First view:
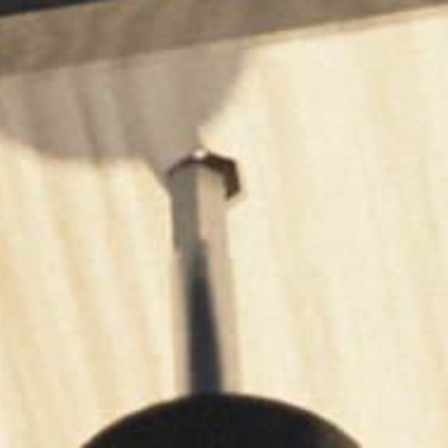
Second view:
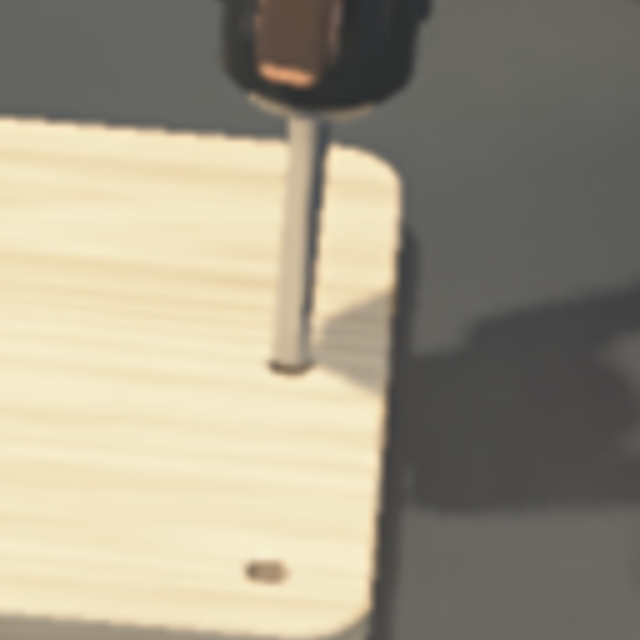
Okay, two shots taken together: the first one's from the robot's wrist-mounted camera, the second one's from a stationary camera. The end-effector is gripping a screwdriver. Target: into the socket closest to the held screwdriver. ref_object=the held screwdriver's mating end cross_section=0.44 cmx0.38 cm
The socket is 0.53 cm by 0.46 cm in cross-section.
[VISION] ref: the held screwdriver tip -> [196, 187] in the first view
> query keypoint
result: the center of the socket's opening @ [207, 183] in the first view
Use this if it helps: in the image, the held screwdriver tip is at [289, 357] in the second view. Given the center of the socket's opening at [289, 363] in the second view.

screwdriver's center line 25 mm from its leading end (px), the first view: [209, 401]
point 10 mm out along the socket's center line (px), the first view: [207, 264]
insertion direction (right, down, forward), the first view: [-0.03, -0.54, 0.84]
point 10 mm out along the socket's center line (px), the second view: [295, 285]
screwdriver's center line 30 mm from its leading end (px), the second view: [310, 123]
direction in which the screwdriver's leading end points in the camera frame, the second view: [-0.04, 0.74, 0.67]
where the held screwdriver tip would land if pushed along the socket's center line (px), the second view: [289, 359]
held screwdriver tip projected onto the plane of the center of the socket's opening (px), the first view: [196, 185]
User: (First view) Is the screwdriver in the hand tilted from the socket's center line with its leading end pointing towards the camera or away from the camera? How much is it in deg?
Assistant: away, 1°
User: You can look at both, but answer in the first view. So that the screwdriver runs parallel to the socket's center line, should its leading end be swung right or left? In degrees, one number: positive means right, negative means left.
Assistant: 2
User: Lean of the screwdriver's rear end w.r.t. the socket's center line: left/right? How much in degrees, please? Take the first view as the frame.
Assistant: right, 2°
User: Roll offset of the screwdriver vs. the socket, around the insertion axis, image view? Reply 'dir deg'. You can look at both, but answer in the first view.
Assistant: cw 10
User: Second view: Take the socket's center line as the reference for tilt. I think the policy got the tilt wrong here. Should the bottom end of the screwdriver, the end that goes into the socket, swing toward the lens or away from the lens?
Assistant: toward
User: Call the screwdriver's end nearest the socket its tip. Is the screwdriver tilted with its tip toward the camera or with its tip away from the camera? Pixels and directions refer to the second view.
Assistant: It's tilted 2° with its tip away from the camera.
